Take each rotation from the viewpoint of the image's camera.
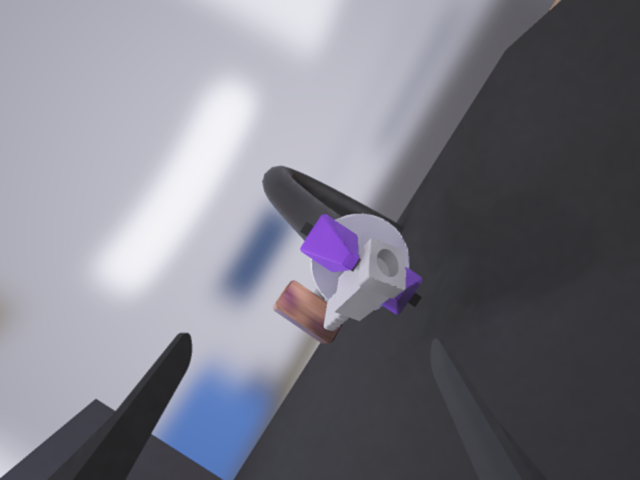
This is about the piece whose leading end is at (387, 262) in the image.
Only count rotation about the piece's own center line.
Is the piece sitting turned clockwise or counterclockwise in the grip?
Counterclockwise
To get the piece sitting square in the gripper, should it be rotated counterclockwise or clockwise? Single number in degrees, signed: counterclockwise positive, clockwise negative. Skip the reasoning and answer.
-16
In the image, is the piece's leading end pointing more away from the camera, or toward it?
Toward
